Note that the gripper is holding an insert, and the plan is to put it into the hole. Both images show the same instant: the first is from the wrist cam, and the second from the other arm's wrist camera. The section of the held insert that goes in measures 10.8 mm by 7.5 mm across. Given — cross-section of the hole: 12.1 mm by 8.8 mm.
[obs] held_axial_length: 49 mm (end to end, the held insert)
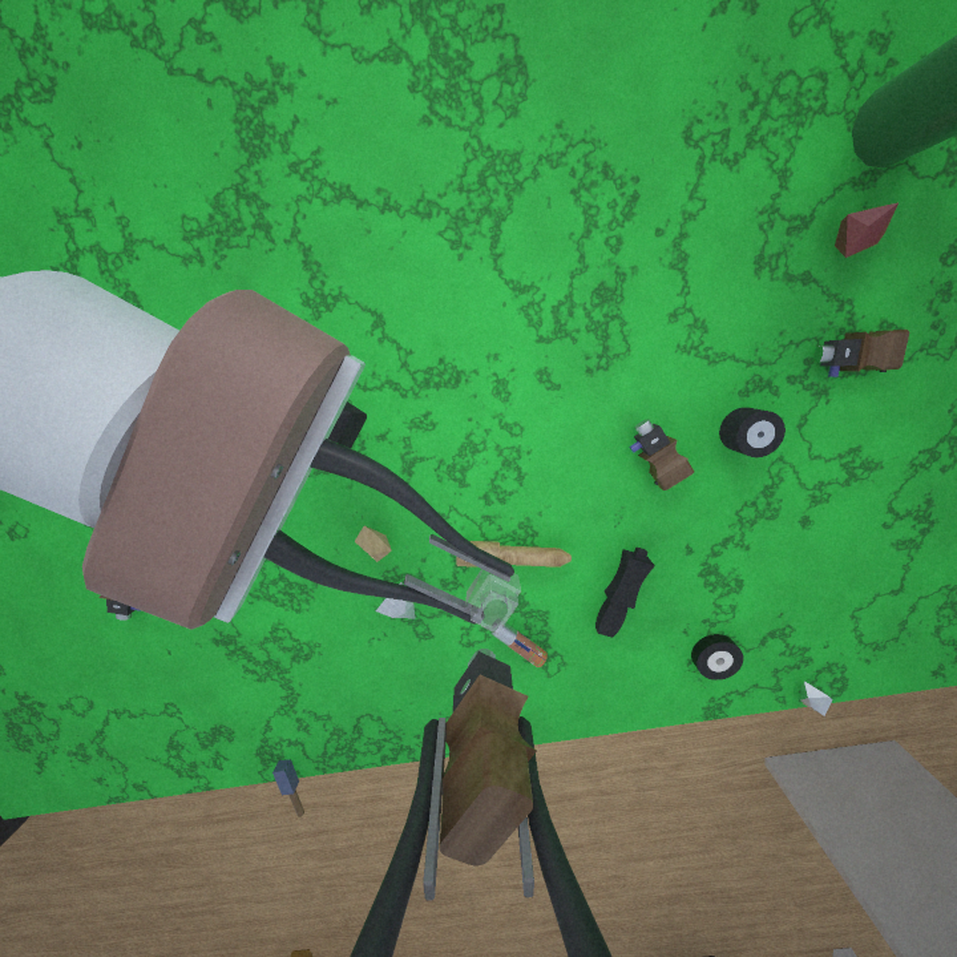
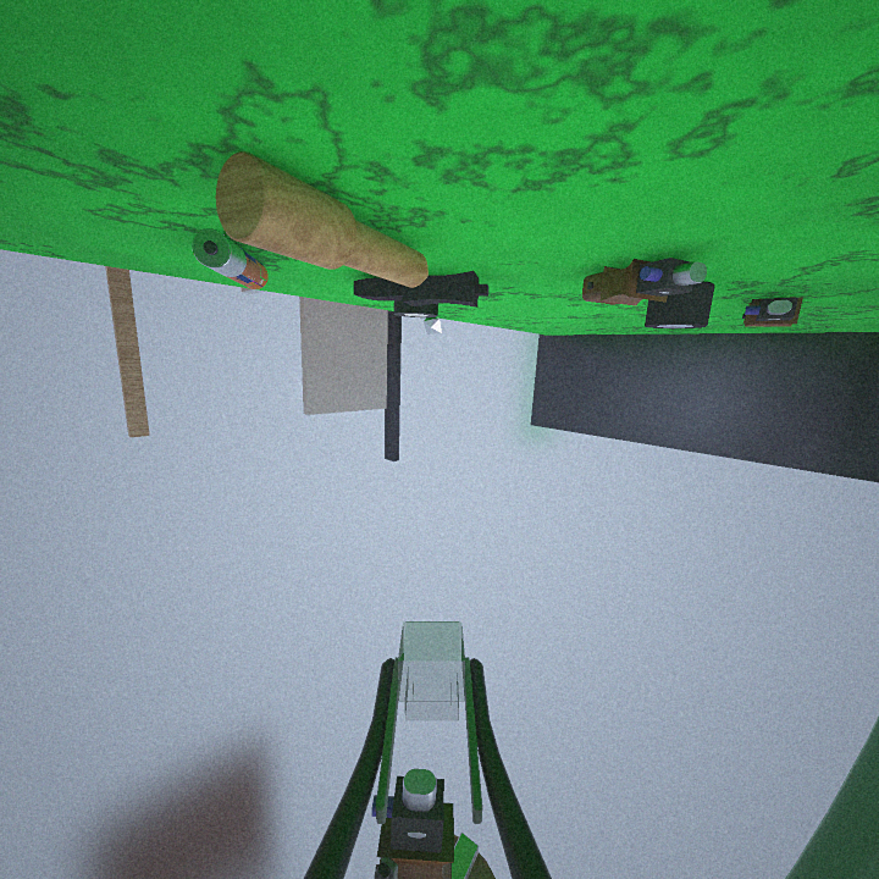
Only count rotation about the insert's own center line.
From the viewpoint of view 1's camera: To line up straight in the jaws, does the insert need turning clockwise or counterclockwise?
counterclockwise
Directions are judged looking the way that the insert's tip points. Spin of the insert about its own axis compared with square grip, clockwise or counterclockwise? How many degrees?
31.0° clockwise
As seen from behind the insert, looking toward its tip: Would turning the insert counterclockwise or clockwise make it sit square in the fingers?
counterclockwise
